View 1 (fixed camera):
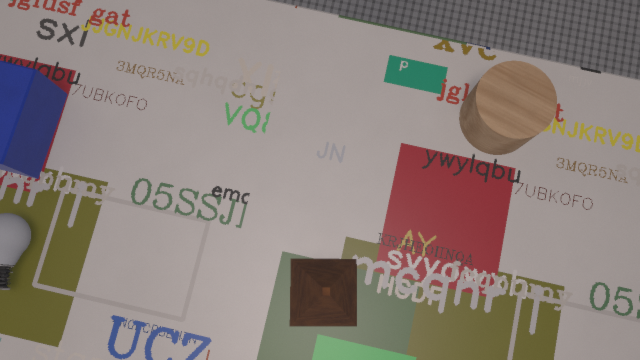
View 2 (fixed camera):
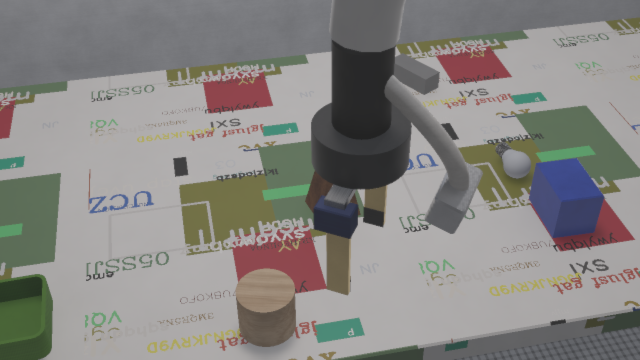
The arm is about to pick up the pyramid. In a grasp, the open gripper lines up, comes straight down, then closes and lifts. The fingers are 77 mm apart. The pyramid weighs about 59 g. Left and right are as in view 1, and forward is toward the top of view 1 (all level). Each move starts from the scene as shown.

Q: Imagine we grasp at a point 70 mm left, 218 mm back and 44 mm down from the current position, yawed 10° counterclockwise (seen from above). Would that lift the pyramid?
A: No

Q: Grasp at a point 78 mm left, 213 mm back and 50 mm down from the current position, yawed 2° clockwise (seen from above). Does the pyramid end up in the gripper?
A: Yes.

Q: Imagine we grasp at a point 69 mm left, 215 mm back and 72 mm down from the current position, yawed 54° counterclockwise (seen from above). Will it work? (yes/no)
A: yes

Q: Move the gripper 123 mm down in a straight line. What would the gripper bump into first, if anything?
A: Nothing

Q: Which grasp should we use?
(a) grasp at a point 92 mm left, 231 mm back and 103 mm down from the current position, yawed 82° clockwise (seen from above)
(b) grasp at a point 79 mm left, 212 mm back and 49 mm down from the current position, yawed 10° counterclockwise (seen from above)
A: (b)
